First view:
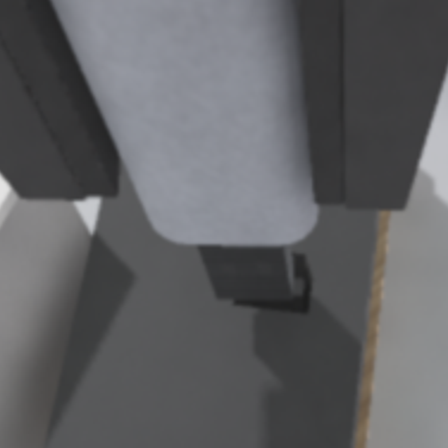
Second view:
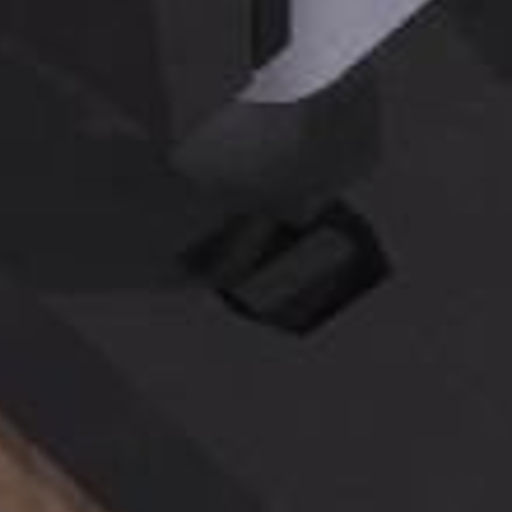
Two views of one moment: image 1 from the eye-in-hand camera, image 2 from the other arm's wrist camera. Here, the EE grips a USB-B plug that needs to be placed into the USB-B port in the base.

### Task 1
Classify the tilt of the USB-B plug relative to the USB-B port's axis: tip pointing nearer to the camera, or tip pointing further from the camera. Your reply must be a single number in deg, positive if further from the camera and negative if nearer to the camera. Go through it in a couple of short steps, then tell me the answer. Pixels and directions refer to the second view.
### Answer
Tip at (283, 159)
10 mm back along its center line: (284, 10)
If it were straight, that would be at (282, 12)
The difference has a component of 1.6 px further from the camera
At about 15.99 px/mm, that's 1.6 / 15.99 = 0.1 mm
Its tail end leans asin(0.1 / 10) = 1° that way, so its tip points nearer to the camera
=> -1

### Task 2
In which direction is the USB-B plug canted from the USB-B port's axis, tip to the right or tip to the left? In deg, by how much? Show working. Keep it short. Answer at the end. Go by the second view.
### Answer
Tip at (283, 159)
10 mm back along its center line: (284, 10)
If it were straight, that would be at (282, 12)
The difference has a component of 2.6 px to the right
At about 21.81 px/mm, that's 2.6 / 21.81 = 0.1 mm
Its tail end leans asin(0.1 / 10) = 1° that way, so its tip points to the left
=> 1° left

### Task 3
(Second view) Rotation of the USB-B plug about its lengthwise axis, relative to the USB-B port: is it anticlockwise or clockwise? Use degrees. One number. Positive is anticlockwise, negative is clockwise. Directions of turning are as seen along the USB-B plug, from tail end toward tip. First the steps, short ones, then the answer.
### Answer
Across its tip, its midline runs from (226, 122) to (341, 197)
Matched to the USB-B port, that would run from (233, 117) to (334, 202)
So it's rolled about 7° anticlockwise
=> +7

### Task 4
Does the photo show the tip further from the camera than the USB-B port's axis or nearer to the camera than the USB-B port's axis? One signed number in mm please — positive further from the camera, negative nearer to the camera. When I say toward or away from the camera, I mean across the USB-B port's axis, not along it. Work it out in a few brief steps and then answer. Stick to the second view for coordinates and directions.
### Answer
The second view: tip at (283, 159), USB-B port at (293, 259)
The first view: tip at (255, 271), USB-B port at (275, 279)
Let g be the gap along the axis, d the offset away from the second view's camera, and s the offset to the right in the second view
s ≈ -0.5 mm
In the second view it looks 4.8 mm out along the axis: 0.65 g + 0.76 d = 4.8
In the first view it looks 1.1 mm out along the axis: 0.57 g - 0.44 d + 0.7 s = 1.1
Solving: g = 4.5 mm, d = 2.5 mm
=> +2.5

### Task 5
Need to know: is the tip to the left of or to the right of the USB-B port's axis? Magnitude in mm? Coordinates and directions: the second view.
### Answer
0.5 mm left

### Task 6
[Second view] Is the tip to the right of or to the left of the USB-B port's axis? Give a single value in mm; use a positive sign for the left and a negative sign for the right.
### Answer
+0.5

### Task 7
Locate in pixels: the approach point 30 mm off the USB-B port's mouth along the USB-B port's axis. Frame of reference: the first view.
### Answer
(229, 33)

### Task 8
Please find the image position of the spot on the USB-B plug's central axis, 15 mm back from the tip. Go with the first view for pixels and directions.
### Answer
(229, 166)

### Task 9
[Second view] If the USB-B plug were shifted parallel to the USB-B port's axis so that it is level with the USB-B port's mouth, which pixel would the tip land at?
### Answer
(284, 219)

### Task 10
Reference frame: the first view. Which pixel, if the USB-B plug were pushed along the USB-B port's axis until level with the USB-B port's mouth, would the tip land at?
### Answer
(261, 295)

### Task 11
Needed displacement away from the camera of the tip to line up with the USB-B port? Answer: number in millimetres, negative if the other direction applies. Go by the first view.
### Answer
+1.7

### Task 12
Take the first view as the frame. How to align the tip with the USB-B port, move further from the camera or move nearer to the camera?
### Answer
Further
